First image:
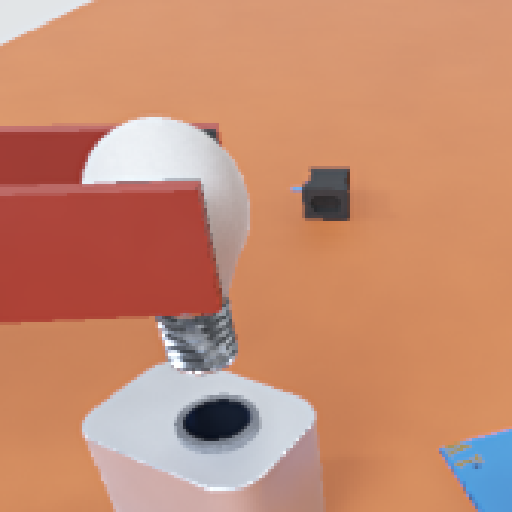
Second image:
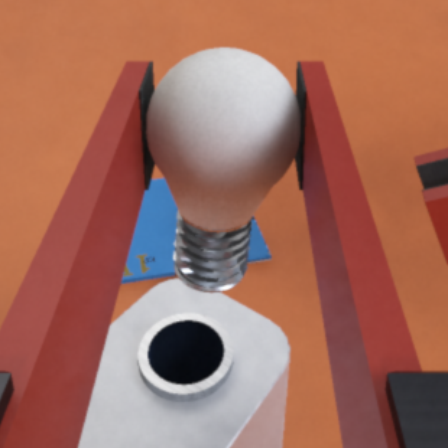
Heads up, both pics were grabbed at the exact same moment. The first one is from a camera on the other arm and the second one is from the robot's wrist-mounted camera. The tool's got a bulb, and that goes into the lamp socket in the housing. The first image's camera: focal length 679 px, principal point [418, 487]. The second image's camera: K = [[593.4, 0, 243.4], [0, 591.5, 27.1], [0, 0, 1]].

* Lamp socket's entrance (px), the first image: [217, 419]
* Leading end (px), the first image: [203, 355]
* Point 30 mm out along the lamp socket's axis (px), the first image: [194, 321]
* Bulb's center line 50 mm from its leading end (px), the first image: [153, 136]
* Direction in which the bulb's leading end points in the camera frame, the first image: [-0.05, 0.67, 0.74]
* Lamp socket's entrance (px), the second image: [186, 350]
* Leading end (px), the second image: [209, 267]
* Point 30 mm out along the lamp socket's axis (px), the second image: [186, 247]
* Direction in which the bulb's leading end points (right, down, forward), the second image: [-0.10, 0.94, 0.32]
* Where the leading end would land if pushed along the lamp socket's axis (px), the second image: [208, 346]
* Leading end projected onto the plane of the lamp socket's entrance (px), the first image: [220, 431]
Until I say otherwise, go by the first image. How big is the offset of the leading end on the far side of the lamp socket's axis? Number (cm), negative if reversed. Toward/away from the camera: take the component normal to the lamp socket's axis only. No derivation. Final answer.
-0.53
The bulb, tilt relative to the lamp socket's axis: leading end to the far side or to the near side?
Far side
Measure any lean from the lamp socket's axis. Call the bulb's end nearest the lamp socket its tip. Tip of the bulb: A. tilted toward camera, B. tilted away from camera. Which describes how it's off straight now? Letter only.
B
